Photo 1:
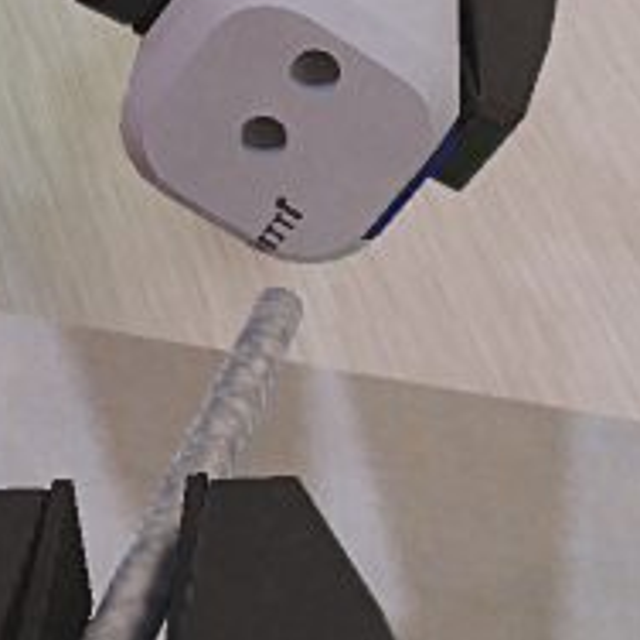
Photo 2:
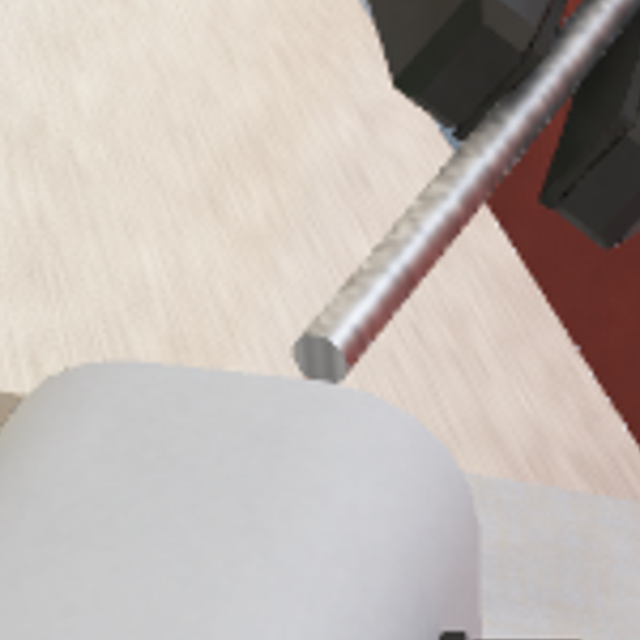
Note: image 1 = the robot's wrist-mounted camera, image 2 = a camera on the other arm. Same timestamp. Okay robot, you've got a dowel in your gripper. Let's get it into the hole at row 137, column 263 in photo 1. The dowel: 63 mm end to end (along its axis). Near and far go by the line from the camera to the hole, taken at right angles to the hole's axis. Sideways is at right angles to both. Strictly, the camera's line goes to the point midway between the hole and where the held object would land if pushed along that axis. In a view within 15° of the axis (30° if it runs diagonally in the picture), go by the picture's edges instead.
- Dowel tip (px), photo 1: (279,309)
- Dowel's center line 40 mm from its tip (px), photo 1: (146,584)
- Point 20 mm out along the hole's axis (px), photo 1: (243,260)
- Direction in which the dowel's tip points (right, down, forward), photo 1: [0.10, -0.36, 0.93]
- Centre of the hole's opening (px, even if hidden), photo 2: (284,567)
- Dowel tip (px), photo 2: (319,360)
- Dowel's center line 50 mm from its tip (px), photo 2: (598,19)
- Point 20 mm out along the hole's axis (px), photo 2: (372,377)
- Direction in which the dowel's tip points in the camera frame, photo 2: [-0.38, 0.52, -0.77]
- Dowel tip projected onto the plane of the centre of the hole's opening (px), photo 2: (214,569)
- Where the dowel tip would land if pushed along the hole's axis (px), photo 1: (297,167)
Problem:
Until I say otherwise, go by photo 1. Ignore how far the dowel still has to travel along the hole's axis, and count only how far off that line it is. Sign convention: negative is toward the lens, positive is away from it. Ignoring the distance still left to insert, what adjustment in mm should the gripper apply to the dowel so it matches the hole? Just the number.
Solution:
-2.6
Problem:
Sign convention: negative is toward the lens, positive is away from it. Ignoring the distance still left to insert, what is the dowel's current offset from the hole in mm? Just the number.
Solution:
2.6
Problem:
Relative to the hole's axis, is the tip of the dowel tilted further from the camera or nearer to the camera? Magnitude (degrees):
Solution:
Further, 8°
